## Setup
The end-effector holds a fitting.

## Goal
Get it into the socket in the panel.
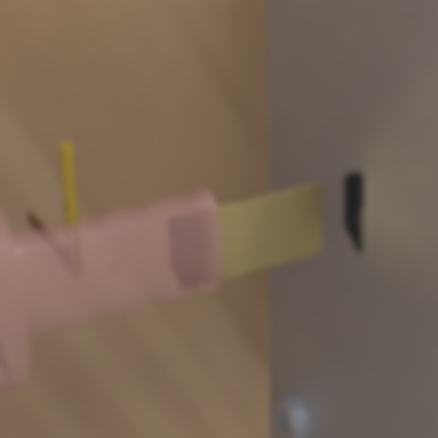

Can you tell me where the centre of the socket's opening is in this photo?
(353, 207)
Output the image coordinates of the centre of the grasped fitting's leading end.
(315, 213)
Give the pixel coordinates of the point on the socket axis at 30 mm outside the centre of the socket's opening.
(15, 293)
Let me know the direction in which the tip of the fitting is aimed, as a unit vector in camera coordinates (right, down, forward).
[0.95, -0.25, 0.20]
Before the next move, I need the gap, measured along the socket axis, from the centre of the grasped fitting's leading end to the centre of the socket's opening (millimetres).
2.1 mm
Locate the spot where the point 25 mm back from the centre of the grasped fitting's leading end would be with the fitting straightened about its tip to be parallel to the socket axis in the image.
(39, 282)
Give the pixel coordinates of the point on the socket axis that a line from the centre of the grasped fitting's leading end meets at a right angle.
(331, 213)
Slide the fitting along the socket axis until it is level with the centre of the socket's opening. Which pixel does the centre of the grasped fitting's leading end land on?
(337, 207)
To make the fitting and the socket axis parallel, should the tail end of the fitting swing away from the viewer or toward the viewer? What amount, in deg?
0°
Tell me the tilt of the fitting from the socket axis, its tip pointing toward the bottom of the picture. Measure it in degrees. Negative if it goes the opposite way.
0
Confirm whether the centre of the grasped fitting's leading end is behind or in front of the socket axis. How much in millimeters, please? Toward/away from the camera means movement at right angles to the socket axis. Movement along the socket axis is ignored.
Behind, 2.8 mm
